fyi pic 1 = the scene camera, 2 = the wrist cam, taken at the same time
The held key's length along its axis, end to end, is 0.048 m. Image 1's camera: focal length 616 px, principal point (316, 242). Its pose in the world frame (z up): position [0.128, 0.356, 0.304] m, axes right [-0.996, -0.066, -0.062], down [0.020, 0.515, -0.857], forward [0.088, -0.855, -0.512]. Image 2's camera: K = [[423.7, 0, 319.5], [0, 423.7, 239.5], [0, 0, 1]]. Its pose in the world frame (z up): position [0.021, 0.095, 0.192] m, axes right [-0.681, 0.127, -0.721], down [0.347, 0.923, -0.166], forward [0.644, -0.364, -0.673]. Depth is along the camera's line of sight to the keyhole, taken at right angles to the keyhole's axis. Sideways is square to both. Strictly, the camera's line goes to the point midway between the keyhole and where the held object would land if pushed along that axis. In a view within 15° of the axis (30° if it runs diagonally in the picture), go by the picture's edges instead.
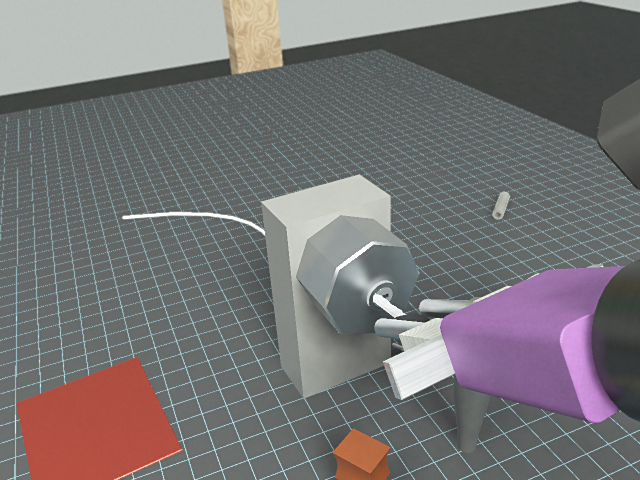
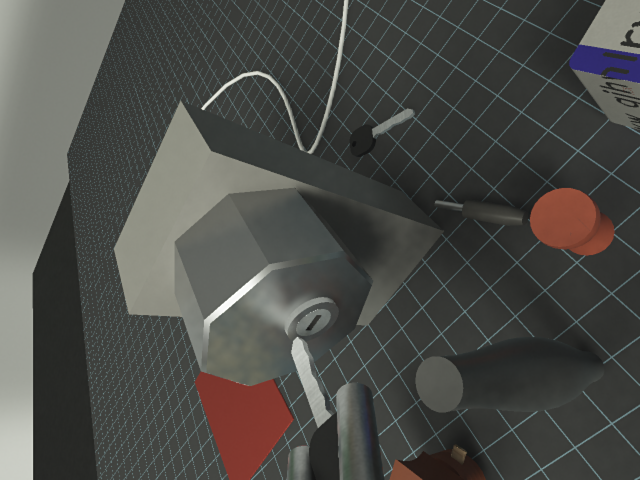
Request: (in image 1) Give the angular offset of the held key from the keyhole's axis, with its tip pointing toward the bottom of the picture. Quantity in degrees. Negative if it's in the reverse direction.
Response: 4

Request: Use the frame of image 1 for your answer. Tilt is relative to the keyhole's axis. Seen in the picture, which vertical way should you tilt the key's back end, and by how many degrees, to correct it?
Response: Down, 4°

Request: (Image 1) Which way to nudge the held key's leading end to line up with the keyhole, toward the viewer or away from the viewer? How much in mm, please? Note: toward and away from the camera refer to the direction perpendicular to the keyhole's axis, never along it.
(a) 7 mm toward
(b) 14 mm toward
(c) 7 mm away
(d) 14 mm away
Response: c

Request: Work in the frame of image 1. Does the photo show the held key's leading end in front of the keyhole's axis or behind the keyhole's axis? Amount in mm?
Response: in front, 7 mm

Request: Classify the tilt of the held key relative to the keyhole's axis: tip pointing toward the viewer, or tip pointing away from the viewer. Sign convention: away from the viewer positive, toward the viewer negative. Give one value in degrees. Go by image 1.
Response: 8

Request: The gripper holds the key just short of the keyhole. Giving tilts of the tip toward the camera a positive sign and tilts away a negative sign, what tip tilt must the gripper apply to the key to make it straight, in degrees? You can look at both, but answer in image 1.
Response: +8°

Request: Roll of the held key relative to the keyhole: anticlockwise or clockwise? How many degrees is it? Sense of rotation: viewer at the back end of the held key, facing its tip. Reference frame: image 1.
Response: clockwise, 9°

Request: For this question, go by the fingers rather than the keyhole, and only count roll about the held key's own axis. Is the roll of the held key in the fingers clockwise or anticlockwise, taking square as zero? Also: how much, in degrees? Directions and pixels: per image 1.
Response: clockwise, 12°
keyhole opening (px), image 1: (383, 297)
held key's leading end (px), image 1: (375, 296)
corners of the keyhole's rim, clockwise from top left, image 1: (377, 297), (388, 293), (388, 296), (377, 300)
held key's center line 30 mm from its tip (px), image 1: (404, 317)
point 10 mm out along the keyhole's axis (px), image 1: (392, 305)
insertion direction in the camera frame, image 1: [-0.45, -0.43, 0.78]
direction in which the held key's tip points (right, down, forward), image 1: [-0.42, -0.30, 0.86]
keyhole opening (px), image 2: (313, 322)
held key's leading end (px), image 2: (297, 339)
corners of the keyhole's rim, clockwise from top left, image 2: (316, 314), (322, 315), (310, 330), (305, 330)
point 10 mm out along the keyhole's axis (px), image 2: (327, 346)
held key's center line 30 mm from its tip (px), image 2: (329, 423)
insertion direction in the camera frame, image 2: [-0.46, -0.62, 0.64]
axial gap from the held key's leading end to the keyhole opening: 2 mm
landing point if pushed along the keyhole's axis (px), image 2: (295, 335)
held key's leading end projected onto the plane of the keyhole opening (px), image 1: (373, 294)

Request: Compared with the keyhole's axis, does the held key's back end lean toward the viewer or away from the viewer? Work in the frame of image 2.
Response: toward

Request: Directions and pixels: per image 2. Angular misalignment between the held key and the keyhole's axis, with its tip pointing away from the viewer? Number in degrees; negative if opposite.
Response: 6

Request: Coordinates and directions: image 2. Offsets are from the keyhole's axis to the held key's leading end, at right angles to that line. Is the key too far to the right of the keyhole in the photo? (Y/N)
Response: N
